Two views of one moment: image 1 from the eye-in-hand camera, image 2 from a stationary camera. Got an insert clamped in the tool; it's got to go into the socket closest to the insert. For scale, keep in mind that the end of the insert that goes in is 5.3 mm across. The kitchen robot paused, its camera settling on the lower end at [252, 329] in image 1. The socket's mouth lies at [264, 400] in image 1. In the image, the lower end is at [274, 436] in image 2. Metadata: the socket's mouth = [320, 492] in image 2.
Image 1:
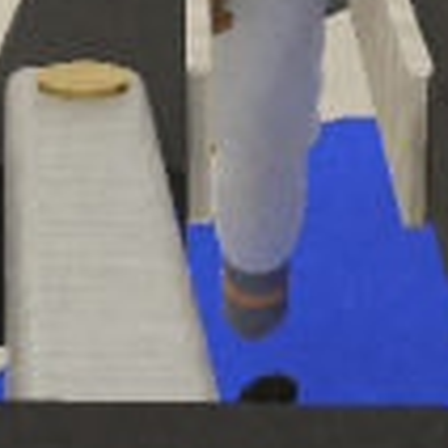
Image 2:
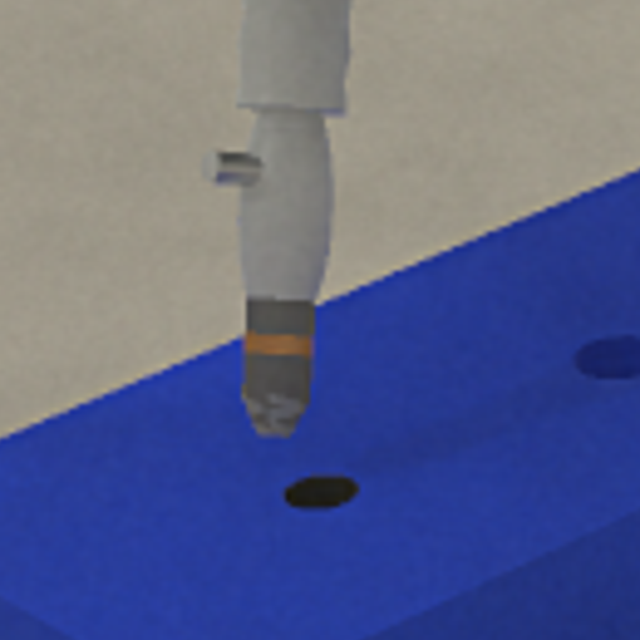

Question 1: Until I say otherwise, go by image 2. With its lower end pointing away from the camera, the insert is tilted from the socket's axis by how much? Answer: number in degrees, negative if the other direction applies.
-26

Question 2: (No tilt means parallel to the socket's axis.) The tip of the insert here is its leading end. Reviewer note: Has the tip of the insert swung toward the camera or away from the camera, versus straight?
The tip has swung 26° toward the camera.

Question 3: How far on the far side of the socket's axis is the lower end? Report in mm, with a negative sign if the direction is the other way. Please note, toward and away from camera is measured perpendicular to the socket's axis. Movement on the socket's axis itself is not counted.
1.1

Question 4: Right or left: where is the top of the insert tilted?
right

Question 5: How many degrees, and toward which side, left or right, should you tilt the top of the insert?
10 degrees, left
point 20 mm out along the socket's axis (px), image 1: [160, 224]
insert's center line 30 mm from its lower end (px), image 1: [264, 77]
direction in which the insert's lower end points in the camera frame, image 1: [-0.01, 0.78, 0.63]
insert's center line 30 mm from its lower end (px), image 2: [294, 48]
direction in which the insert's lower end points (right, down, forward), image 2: [-0.06, 0.99, 0.08]
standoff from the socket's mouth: 4.8 mm
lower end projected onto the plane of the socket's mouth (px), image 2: [281, 490]
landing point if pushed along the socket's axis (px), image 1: [276, 370]
